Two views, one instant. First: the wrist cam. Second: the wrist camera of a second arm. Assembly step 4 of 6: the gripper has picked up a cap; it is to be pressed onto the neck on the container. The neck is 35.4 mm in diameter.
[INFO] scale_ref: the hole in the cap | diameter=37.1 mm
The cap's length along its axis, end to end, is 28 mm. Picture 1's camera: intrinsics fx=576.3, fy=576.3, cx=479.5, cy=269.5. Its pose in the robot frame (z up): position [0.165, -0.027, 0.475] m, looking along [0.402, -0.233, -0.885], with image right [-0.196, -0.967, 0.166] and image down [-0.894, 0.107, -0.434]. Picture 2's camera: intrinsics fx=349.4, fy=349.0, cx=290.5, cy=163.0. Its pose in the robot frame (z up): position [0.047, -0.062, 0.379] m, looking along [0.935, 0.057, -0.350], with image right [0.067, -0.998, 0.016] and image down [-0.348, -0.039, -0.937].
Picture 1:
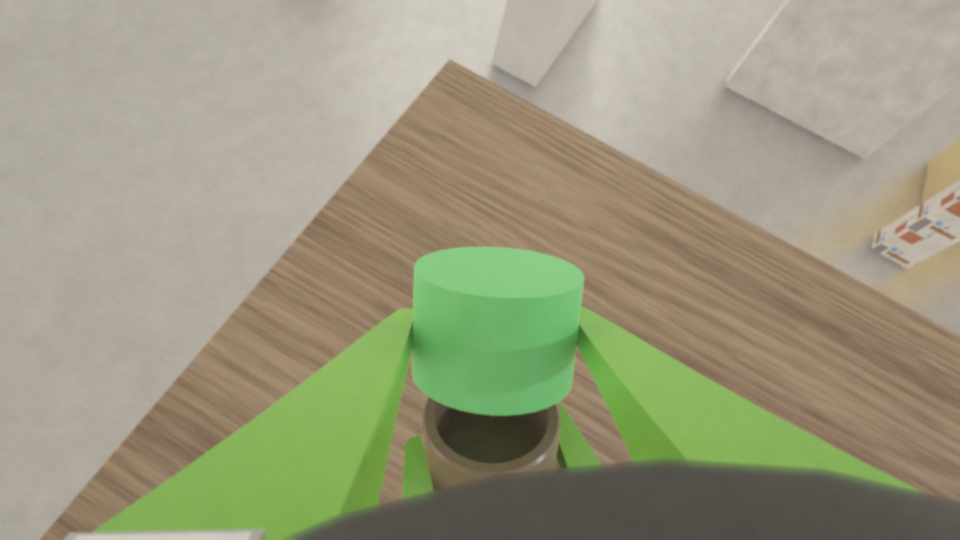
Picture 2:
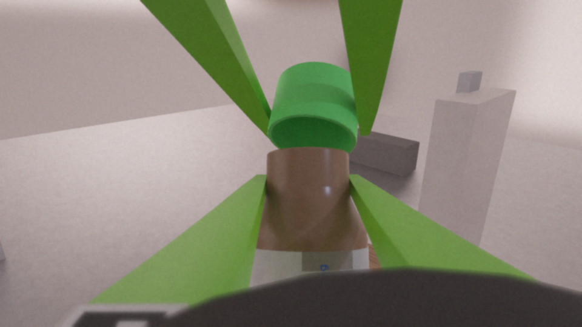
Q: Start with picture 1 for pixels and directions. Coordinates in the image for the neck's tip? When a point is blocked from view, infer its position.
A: [491, 413]

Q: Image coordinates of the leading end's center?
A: [491, 373]

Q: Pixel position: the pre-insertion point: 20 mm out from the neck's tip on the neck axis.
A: [493, 358]

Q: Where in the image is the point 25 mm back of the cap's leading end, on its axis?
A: [498, 280]

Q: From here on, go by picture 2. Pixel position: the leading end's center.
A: [311, 139]

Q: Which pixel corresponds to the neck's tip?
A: [307, 153]

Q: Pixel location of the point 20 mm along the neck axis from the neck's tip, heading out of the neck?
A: [307, 109]

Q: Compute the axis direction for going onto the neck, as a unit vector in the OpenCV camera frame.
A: [0.00, 0.99, -0.13]

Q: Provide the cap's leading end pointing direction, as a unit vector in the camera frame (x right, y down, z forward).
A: [-0.15, 0.89, -0.43]

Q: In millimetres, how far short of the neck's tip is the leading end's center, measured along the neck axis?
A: 7.5 mm

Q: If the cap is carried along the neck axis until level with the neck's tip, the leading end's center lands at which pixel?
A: [311, 156]

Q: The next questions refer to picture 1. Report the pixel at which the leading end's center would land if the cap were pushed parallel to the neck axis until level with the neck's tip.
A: [491, 393]

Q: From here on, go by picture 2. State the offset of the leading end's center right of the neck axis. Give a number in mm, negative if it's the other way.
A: 1.8

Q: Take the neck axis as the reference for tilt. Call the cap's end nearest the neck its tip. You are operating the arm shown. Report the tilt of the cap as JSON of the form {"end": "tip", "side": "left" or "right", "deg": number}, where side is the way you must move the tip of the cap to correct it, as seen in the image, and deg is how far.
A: {"end": "tip", "side": "right", "deg": 7}

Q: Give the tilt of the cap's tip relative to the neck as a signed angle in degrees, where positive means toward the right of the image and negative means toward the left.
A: -7°

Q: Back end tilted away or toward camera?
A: away

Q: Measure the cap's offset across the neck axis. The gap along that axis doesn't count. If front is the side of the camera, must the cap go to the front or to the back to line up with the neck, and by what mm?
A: To the front, 6.6 mm.

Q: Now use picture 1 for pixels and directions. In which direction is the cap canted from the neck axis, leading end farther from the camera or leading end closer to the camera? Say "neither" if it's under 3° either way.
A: Closer

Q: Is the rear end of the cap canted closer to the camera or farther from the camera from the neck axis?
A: Farther
